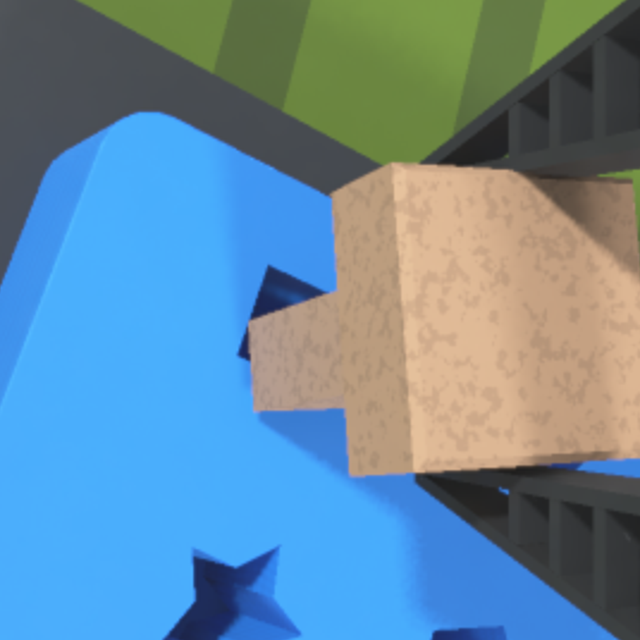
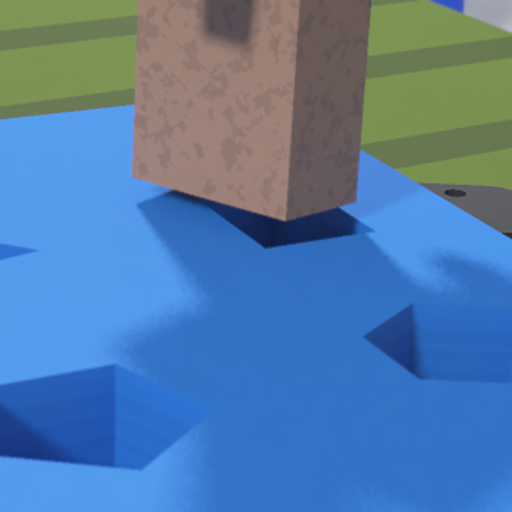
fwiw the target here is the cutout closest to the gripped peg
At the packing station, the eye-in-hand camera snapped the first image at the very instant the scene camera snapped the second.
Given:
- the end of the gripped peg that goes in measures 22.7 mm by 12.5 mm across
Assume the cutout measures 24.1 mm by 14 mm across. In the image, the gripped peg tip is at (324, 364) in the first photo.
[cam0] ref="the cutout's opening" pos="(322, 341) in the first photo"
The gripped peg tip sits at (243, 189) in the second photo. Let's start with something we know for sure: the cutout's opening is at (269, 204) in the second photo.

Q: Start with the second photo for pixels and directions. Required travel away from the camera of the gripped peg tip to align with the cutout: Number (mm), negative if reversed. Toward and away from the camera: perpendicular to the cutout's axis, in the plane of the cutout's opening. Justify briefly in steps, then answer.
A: The second photo: tip at (243, 189), cutout at (269, 204)
The first photo: tip at (324, 364), cutout at (322, 341)
Let g be the gap along the axis, d the offset away from the second photo's camera, and s the offset to the right in the second photo
s ≈ -3.1 mm
In the second photo it looks 1.5 mm out along the axis: 0.94 g + 0.34 d = 1.5
In the first photo it looks 3.3 mm across the axis (down is positive): -0.81 d - 0.58 s = 3.3
Solving: g = 2.3 mm, d = -1.9 mm
Answer: 1.9

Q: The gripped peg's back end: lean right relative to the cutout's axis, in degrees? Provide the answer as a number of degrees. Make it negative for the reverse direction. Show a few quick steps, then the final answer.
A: Tip at (243, 189)
20 mm back along its center line: (253, 12)
If it were straight, that would be at (249, 15)
The difference has a component of 3.9 px right
At about 9.17 px/mm, that's 3.9 / 9.17 = 0.4 mm
Its back end leans asin(0.4 / 20) = 1° that way, so its tip points left
Answer: 1

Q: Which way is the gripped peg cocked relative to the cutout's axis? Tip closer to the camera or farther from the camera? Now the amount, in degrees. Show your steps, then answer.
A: If it were straight, the gripped peg would be seen about 70° from end-on
It's seen about 75° from end-on
Its back end leans 75 - 70 = 5° farther from the camera, so its tip points closer to the camera
Answer: Closer, 5°

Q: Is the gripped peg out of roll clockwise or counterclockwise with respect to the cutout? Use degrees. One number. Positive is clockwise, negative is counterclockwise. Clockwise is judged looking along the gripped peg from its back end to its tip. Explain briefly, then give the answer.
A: Across its tip, its midline runs from (169, 169) to (321, 211)
Matched to the cutout, that would run from (198, 165) to (291, 216)
So it's rolled about 22° counterclockwise
Answer: -22

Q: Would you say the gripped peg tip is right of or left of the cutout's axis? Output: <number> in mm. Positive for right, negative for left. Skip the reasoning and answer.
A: -3.1

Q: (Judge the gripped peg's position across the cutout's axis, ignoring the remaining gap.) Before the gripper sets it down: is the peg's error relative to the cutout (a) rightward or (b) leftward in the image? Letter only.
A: b
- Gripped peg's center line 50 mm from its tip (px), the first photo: (534, 314)
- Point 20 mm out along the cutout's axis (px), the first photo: (397, 335)
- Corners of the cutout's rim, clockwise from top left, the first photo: (267, 264), (402, 328), (375, 415), (236, 356)
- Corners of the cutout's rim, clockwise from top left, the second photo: (169, 178), (274, 165), (376, 231), (265, 248)
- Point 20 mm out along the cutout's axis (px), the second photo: (276, 33)
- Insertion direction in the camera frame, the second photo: [-0.06, 0.91, 0.41]
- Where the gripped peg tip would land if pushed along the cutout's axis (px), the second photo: (242, 209)
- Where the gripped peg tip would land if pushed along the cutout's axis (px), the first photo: (316, 365)

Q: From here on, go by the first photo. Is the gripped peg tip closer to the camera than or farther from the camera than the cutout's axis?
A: Closer

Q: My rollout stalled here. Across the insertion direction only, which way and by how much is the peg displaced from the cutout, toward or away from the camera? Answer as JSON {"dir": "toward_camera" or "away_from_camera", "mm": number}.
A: {"dir": "toward_camera", "mm": 1.4}
